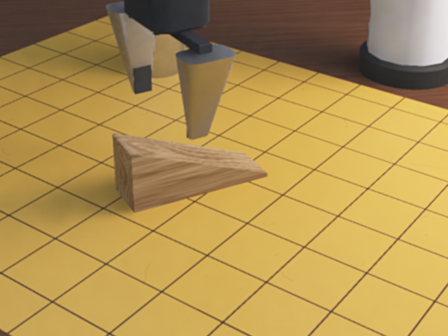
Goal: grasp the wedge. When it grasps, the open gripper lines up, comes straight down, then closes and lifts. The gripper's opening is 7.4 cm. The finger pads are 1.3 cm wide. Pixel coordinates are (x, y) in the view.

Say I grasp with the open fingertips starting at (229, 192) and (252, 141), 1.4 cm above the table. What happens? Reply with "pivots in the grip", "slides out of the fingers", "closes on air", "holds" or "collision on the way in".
slides out of the fingers
